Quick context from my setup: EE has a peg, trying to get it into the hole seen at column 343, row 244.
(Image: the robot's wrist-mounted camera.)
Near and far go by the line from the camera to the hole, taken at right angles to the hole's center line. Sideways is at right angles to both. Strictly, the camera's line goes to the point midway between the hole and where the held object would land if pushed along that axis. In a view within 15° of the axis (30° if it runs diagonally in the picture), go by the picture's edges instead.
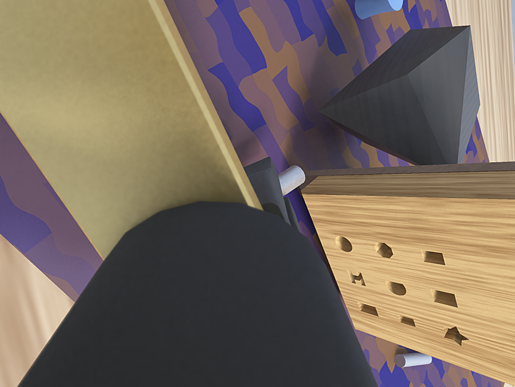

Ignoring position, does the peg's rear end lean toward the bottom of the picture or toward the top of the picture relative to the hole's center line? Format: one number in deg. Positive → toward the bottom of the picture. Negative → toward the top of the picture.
-4
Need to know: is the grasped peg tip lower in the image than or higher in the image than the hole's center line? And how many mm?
higher, 32.9 mm
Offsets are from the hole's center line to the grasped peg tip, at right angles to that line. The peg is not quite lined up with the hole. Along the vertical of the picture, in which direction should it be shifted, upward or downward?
Downward
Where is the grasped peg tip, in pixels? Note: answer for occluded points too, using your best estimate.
(297, 174)
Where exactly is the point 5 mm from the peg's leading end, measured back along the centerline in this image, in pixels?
(288, 180)
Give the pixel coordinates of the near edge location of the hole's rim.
(348, 240)
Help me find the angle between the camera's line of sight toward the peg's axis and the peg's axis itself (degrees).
50 degrees
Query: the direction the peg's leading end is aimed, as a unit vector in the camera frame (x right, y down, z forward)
[0.71, -0.45, 0.54]
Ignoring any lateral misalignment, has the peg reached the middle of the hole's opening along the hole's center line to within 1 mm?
no
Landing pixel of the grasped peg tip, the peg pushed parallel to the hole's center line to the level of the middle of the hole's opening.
(311, 163)
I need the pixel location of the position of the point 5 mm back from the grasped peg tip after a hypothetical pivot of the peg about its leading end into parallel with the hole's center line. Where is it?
(289, 180)
